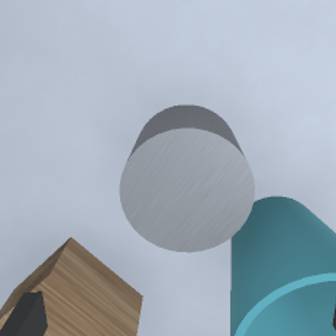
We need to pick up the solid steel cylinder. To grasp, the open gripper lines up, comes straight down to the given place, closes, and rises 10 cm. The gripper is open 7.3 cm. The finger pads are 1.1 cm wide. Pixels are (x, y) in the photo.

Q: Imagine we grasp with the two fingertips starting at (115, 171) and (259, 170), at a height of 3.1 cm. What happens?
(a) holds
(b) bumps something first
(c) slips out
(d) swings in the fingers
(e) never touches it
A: a
